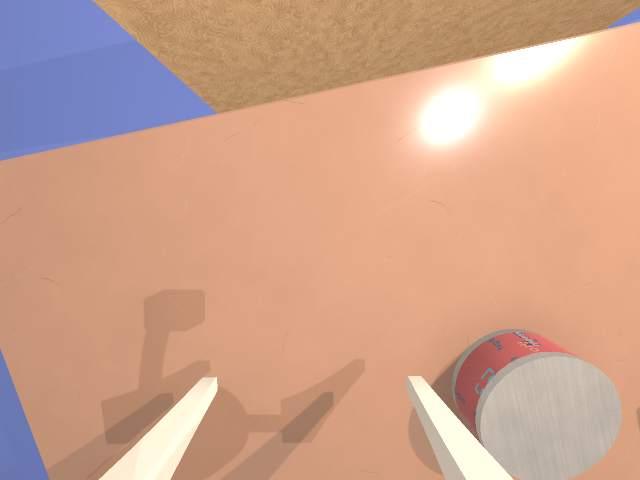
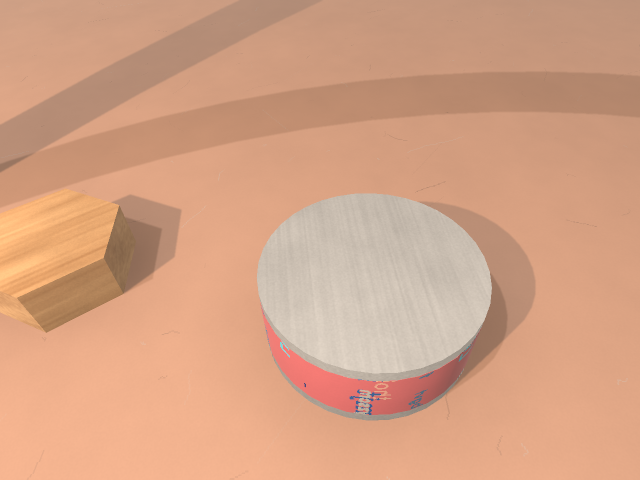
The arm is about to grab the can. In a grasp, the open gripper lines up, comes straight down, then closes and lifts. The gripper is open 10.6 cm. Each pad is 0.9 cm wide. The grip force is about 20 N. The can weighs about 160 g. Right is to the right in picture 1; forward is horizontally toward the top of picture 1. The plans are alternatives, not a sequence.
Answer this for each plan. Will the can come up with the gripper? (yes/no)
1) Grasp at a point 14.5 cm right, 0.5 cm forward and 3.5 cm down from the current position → no
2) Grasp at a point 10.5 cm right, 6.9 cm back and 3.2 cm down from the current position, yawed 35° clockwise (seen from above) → no
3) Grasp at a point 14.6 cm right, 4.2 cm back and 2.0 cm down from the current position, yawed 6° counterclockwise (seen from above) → yes
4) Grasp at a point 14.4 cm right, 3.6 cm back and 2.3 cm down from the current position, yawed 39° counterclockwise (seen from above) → yes
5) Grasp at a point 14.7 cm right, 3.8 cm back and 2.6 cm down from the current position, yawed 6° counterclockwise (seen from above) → yes
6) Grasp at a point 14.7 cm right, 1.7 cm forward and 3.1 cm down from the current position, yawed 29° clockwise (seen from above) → no
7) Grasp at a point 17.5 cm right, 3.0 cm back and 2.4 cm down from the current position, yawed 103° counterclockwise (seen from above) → no
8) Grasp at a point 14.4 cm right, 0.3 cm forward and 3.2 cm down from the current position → no
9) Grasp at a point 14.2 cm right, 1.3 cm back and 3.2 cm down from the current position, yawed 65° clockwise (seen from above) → no
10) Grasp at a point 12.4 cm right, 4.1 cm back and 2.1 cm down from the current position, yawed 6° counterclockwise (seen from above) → no
